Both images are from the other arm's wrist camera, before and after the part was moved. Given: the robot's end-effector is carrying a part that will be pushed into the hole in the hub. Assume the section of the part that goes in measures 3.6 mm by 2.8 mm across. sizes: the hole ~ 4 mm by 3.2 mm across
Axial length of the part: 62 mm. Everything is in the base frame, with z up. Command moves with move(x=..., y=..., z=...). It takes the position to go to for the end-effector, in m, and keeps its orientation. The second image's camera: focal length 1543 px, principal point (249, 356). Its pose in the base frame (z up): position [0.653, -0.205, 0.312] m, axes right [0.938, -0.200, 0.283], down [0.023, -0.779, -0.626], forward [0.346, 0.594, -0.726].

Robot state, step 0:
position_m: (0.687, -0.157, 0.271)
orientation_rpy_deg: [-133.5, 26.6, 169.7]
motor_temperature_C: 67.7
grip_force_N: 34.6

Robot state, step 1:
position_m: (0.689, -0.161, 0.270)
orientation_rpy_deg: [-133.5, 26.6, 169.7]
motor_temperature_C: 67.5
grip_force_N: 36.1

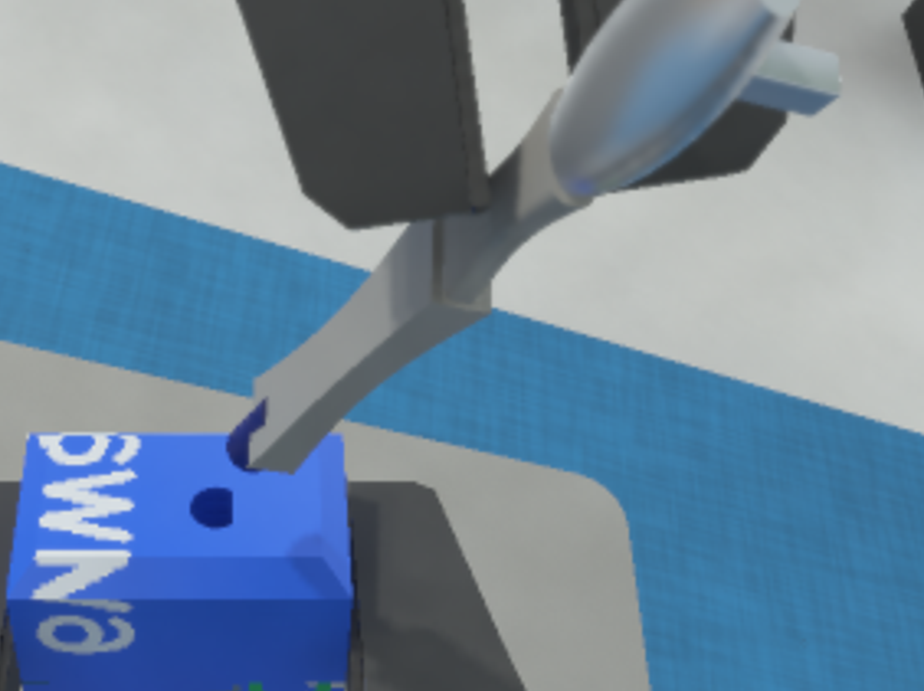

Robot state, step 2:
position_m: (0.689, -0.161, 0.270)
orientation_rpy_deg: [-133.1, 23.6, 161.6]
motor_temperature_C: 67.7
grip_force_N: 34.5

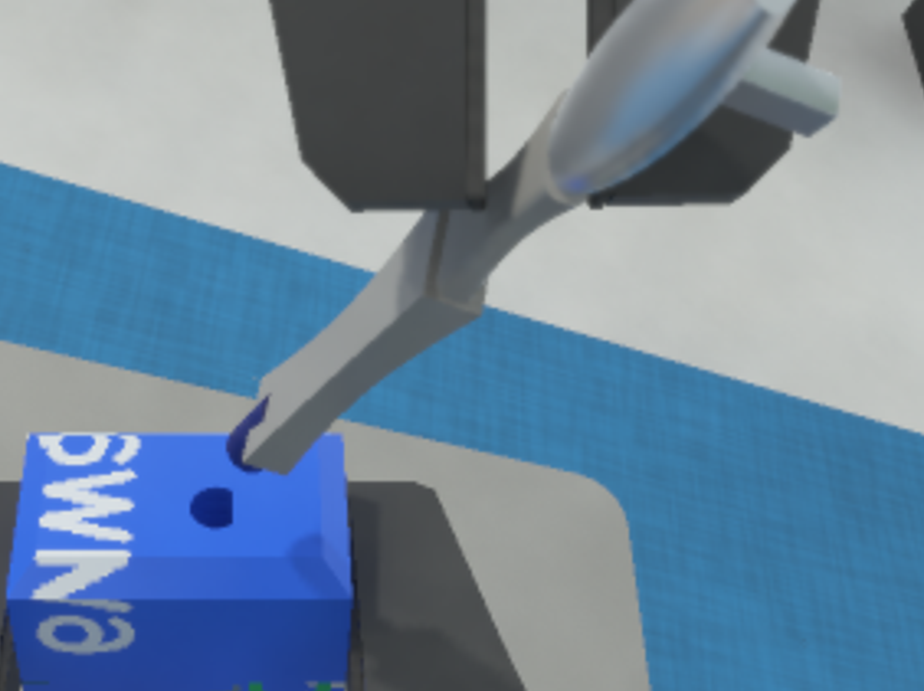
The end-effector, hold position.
move(x=0.689, y=-0.161, z=0.270)
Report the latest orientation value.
[-133.1, 23.6, 161.6]
